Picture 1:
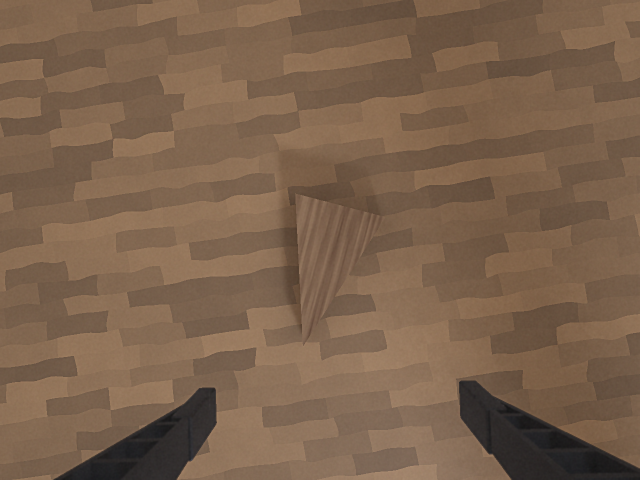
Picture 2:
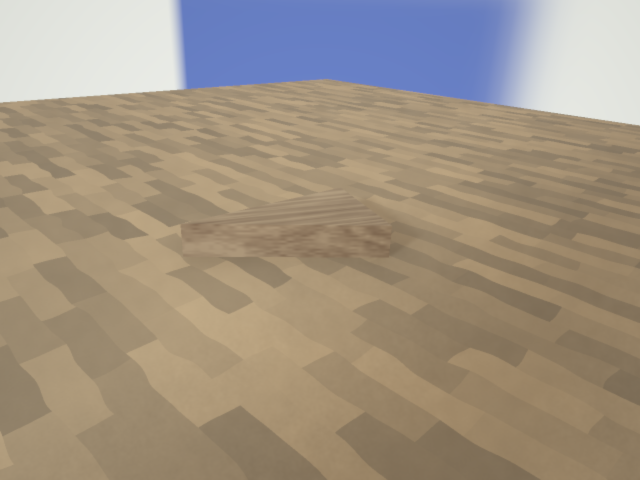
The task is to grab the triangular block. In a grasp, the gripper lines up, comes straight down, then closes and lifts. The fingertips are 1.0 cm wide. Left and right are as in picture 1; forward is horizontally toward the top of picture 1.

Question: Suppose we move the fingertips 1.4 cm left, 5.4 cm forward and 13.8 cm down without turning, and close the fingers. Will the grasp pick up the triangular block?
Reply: Yes.
